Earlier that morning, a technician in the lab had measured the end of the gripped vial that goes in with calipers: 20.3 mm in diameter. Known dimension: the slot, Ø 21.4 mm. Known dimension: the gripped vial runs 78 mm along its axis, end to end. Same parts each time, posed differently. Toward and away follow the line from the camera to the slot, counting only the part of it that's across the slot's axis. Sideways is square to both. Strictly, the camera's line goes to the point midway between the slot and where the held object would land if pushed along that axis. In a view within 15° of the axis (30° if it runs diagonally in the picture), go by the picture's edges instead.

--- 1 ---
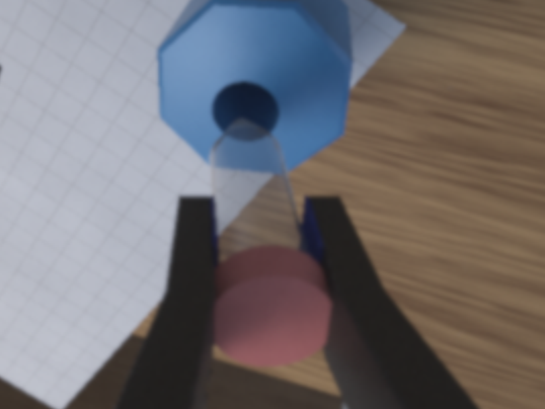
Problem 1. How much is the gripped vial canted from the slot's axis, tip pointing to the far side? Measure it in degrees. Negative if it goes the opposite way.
+2
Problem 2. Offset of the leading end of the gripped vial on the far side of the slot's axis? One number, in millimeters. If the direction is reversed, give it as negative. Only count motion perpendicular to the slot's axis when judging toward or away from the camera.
+1.9
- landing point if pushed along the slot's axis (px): (243, 117)

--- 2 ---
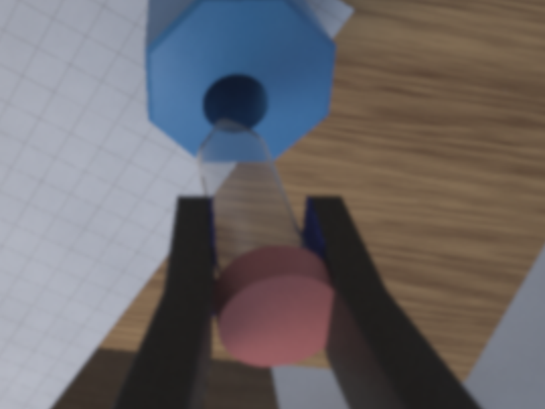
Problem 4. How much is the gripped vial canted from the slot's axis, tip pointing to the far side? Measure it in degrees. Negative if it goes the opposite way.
-1
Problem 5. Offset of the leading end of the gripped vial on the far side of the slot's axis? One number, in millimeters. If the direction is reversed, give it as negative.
+1.6
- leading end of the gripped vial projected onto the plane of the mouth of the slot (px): (220, 111)

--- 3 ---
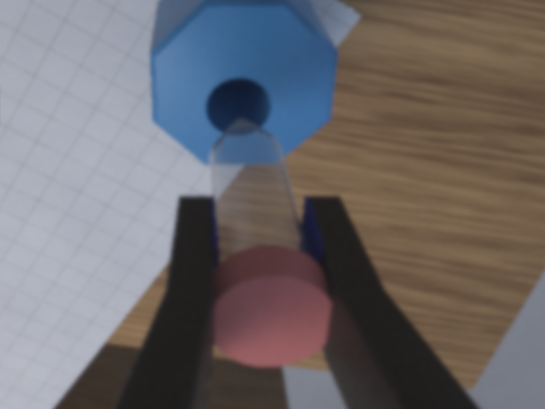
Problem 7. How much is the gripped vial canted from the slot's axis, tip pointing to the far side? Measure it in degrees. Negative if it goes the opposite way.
0
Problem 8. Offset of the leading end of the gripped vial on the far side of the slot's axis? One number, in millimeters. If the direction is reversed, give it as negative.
0.0
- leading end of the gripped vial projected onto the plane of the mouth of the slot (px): (238, 107)

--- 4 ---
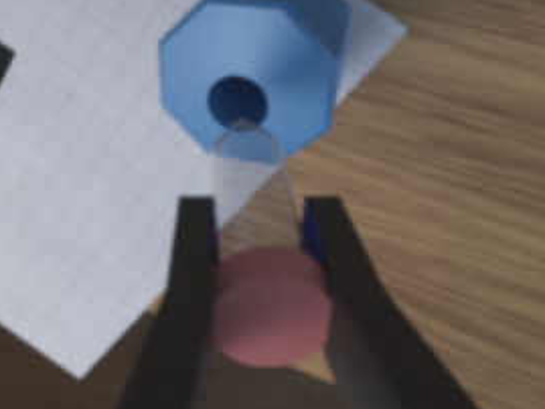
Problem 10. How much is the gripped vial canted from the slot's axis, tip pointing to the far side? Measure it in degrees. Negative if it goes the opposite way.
+7
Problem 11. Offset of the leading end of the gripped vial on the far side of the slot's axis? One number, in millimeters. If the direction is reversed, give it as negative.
-3.7
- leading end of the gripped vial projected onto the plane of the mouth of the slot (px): (253, 101)

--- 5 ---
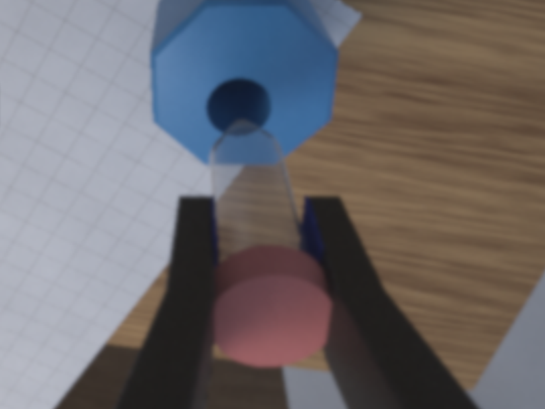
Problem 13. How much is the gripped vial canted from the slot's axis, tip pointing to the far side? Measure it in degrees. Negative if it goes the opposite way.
0
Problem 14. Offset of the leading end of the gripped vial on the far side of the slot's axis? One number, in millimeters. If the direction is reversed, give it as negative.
+0.3
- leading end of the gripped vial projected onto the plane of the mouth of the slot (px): (238, 108)

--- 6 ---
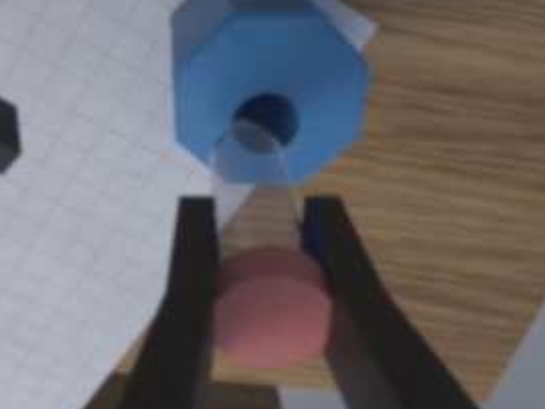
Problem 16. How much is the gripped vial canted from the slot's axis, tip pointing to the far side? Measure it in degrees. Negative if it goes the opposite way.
0
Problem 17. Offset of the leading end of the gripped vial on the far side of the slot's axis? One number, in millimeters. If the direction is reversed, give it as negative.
-3.0
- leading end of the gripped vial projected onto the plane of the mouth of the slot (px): (240, 123)

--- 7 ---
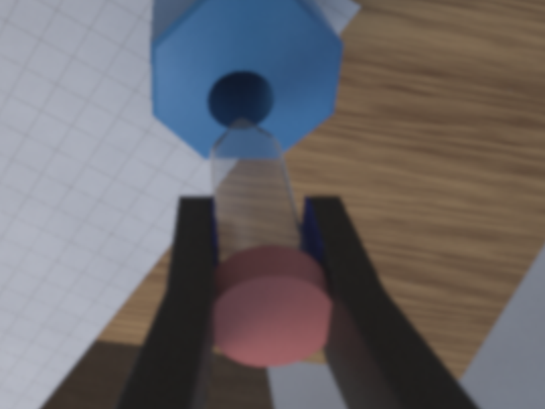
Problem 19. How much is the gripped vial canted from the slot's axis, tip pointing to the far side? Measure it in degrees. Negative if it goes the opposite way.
+1
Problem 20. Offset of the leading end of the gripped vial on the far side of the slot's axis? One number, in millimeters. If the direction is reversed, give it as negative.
+3.9
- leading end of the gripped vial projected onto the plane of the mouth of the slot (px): (238, 112)

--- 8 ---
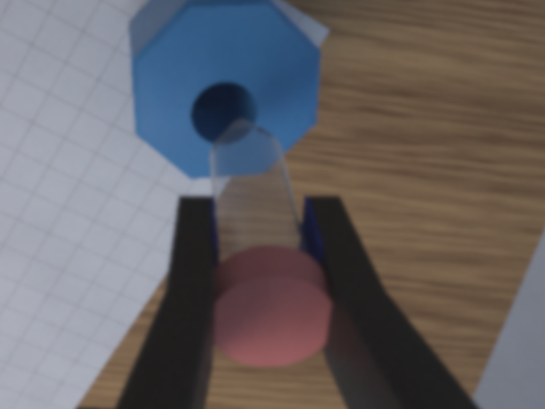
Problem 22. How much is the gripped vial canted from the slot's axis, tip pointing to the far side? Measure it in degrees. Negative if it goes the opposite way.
-4
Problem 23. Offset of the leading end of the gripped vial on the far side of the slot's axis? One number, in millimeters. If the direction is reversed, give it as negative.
+3.2
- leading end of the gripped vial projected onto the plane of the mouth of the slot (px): (237, 118)
